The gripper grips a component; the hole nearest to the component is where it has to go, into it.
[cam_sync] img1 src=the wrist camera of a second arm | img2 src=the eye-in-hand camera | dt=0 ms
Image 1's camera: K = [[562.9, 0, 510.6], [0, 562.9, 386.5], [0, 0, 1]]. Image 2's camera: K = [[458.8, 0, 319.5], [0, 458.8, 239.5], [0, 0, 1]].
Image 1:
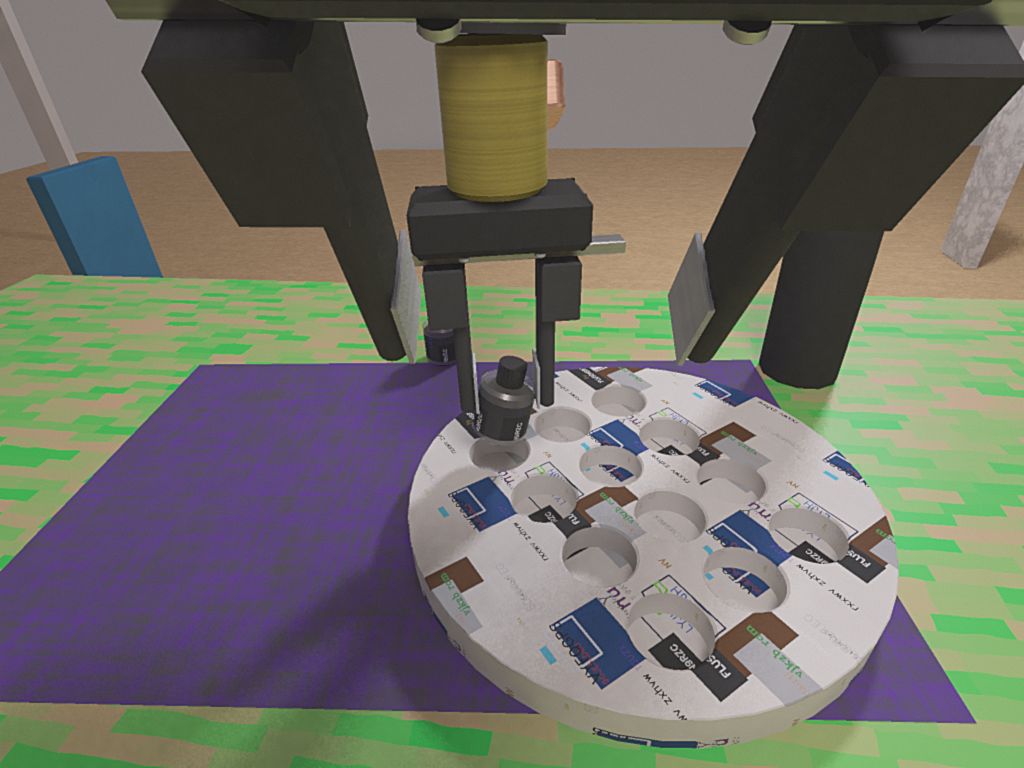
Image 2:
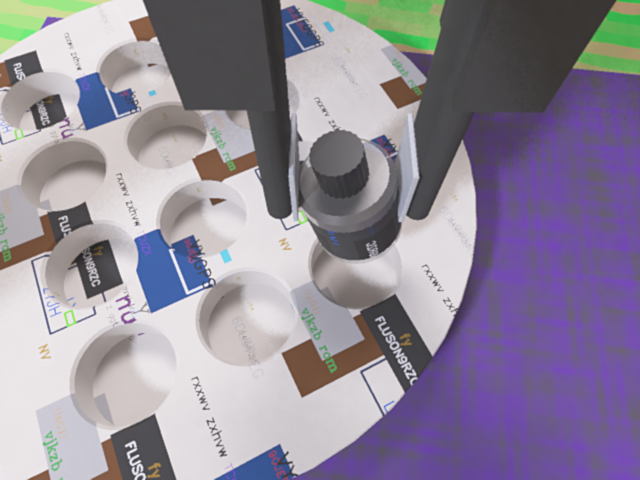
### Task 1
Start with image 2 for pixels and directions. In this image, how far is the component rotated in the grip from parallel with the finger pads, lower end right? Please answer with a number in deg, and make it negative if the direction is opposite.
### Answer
+13

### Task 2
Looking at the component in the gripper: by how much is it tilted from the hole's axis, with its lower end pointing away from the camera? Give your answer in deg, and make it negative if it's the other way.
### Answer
+3

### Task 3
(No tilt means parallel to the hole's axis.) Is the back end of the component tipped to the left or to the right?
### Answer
left

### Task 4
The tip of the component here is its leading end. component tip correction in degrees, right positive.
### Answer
-12

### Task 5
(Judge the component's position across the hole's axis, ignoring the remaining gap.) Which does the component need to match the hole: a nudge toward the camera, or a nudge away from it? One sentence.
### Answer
It needs a nudge toward the camera.

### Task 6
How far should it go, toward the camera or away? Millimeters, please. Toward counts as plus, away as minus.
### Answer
+6.1 mm
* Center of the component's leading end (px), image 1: (498, 431)
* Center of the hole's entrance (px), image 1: (498, 450)
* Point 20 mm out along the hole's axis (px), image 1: (497, 423)
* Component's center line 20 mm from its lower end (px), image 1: (504, 402)
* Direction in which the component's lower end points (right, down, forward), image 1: [-0.19, 0.83, 0.52]
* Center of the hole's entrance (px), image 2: (356, 262)
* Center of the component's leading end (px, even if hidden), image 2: (359, 226)
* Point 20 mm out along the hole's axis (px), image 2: (360, 240)
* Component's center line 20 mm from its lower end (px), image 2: (350, 198)
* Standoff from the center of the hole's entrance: 19.3 mm
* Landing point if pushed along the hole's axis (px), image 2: (355, 248)
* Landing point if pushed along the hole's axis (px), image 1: (500, 457)
